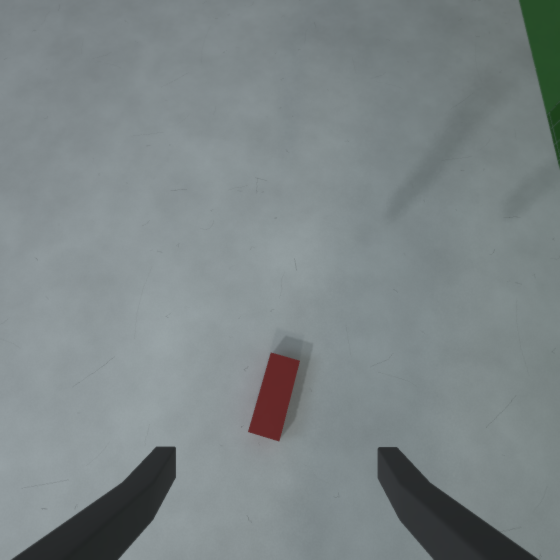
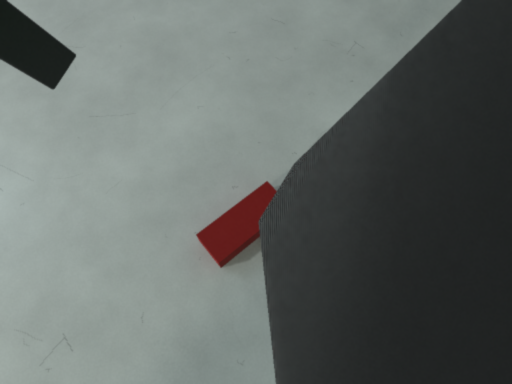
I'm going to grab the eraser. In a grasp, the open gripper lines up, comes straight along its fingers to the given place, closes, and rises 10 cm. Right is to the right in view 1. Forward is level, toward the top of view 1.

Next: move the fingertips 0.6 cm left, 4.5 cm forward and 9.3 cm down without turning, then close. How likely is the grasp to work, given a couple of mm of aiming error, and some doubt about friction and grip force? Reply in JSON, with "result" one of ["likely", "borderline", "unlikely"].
{"result": "unlikely"}
